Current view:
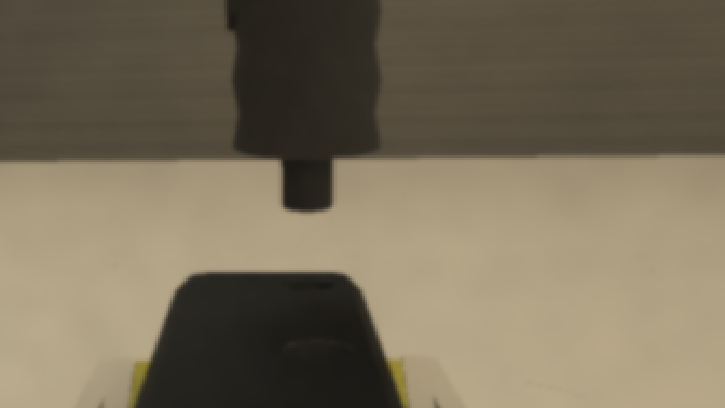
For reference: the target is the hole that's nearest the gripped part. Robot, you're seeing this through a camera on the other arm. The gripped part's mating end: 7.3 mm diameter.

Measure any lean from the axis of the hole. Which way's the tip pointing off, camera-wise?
Away from the camera.
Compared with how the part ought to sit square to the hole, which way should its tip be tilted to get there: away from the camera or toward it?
Toward it
